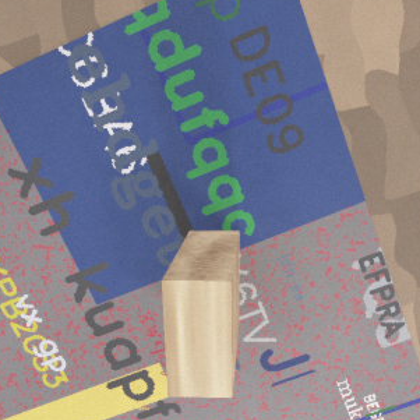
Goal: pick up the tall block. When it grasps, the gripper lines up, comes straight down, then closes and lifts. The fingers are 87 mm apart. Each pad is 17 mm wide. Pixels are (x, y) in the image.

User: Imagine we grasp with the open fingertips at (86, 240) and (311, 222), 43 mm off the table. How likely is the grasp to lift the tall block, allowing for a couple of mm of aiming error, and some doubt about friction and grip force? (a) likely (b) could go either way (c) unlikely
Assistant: b
